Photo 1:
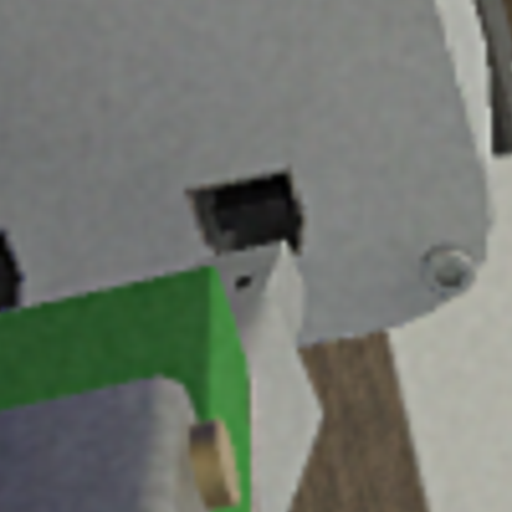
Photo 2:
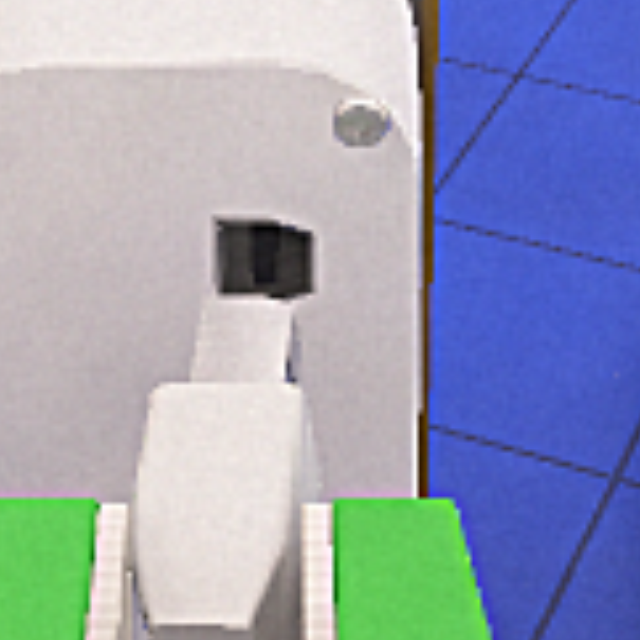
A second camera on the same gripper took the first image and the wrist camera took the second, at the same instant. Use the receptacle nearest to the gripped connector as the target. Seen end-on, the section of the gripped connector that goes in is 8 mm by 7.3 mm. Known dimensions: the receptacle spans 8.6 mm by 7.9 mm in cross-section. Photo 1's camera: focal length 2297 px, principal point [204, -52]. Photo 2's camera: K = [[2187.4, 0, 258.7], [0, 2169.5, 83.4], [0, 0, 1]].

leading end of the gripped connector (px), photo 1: [257, 286]
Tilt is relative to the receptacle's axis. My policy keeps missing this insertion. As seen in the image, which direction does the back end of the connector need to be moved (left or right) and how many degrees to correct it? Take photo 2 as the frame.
Right, 4 degrees
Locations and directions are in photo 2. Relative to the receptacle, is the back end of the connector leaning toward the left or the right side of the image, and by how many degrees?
Toward the left side, 4 degrees
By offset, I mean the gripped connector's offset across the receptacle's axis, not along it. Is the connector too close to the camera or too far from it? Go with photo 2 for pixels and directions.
Too close
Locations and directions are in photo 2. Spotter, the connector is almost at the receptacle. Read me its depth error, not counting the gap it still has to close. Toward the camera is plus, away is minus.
+1 mm
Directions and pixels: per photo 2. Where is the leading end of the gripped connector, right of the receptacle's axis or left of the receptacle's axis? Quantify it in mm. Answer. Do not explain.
0 mm
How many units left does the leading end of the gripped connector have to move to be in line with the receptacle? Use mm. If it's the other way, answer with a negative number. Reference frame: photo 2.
0
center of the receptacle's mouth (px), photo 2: [264, 262]
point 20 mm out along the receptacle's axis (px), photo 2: [256, 407]
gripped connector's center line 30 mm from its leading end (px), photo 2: [211, 624]
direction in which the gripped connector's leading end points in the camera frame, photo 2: [0.10, -0.65, 0.75]
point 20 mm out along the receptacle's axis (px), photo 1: [234, 360]
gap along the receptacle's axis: 11 mm
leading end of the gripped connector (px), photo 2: [254, 326]
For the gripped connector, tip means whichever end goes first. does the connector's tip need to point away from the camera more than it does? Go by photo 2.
yes
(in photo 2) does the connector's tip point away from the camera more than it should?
no
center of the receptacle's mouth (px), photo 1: [251, 220]
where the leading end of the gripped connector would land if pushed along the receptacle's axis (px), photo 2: [259, 249]
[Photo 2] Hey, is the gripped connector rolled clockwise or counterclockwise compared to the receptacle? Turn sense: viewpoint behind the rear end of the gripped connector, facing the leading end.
counterclockwise
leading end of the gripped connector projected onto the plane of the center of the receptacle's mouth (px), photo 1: [265, 213]
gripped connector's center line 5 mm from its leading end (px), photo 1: [242, 320]
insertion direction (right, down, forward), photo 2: [0.03, -0.52, 0.85]
